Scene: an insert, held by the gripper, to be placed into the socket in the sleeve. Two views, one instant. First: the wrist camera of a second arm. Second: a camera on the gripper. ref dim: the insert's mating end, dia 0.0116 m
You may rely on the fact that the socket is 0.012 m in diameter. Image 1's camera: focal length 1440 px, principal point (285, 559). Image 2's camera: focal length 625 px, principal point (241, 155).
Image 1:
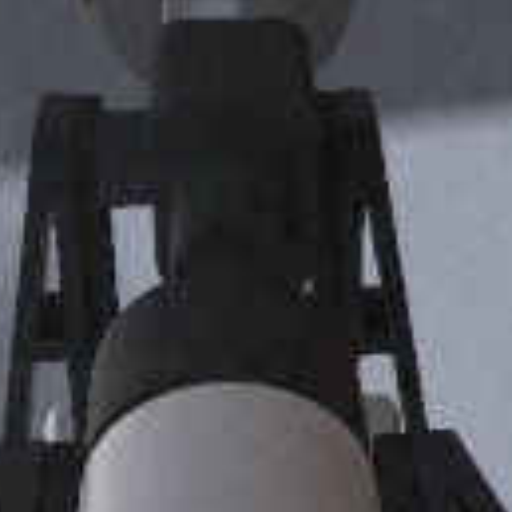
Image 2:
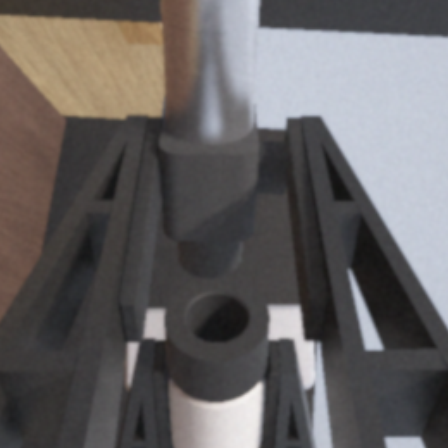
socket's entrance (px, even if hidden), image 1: (226, 386)
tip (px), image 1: (239, 274)
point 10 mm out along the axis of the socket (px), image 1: (224, 319)
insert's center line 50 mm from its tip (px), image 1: (226, 20)
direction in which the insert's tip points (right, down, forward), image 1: [0.05, 0.70, -0.71]
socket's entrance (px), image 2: (217, 316)
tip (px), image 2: (209, 258)
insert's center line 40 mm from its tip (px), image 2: (210, 55)
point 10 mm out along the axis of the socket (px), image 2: (217, 280)
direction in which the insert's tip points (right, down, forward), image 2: [-0.03, 0.85, 0.53]
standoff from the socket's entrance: 14 mm
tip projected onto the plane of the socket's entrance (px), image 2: (210, 307)
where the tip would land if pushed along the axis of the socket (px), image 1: (243, 363)
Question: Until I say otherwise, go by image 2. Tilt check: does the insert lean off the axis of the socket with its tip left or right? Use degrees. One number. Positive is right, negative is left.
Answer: 0
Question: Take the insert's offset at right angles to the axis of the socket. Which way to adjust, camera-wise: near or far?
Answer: Near.
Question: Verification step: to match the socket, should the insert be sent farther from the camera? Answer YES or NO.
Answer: NO
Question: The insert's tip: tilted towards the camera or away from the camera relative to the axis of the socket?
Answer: towards
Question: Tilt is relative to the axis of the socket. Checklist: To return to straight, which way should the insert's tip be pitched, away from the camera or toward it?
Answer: The tip should be pitched 4° away from the camera.
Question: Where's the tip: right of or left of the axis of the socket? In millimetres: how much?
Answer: left, 1 mm
